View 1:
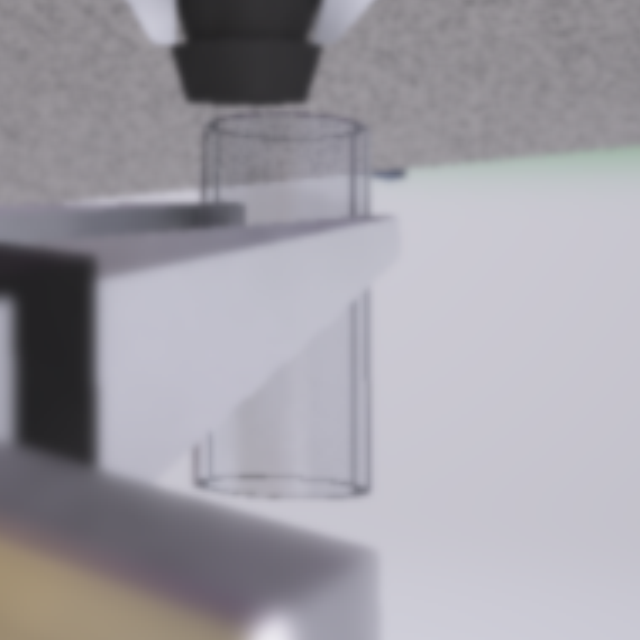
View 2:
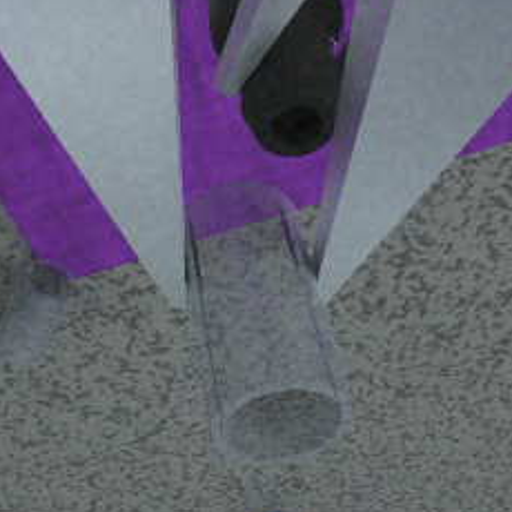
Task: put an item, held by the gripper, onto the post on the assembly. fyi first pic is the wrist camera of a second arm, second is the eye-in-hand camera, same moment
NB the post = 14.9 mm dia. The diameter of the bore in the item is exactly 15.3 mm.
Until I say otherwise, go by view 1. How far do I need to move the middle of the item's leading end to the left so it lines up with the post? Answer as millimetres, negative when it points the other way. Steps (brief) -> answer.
Leading end at [285, 127], post at [246, 102]
Gap along the axis ≈ 1.6 mm
Pushed straight on, it lands at [285, 112]
Its miss has a component of 39.1 px to the right
Scale that way ≈ 9.57 px/mm
Offset = 39.1 / 9.57 = 4.1 mm
Answer: 4.1
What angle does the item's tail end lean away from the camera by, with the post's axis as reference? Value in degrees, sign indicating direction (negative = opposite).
-8
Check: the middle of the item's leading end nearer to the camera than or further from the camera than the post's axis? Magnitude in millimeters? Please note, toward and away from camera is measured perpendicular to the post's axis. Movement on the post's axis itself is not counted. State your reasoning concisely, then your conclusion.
View 1: leading end at [285, 127], post at [246, 102]
View 2: leading end at [236, 224], post at [296, 127]
Let g be the gap along the axis, d the offset away from view 1's camera, and s the offset to the right in view 1
s ≈ 4.1 mm
In view 1 it looks 2.7 mm out along the axis: 1.0 g + 0.05 d = 2.7
In view 2 it looks -12.0 mm across the axis (right is positive): -0.75 d + 0.66 s = -12.0
Solving: g = 1.7 mm, d = 19.6 mm
Answer: 19.6 mm further
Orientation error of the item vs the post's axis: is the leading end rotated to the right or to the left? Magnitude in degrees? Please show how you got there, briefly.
Leading end at [285, 127]
30 mm back along its center line: [282, 406]
If it were straight, that would be at [286, 401]
The difference has a component of 5.1 px to the left
At about 9.29 px/mm, that's 5.1 / 9.29 = 0.5 mm
Its tail end leans asin(0.5 / 30) = 1° that way, so its leading end points to the right
Answer: 1° right
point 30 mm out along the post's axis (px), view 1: [246, 423]
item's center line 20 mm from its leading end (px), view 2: [258, 319]
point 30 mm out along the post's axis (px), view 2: [329, 299]
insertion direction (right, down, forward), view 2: [-0.06, -0.80, 0.59]
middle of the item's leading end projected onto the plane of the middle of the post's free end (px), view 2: [236, 216]
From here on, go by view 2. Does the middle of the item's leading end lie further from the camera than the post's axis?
yes
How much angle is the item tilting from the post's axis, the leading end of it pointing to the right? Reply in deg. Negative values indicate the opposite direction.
-5
